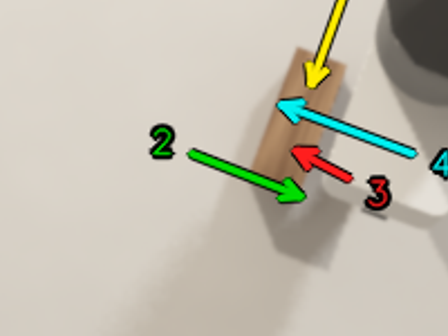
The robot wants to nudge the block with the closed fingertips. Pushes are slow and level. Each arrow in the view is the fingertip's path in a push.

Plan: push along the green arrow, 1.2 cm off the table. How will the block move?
It slides, and turns counterclockwise by about 40° (seen from above).
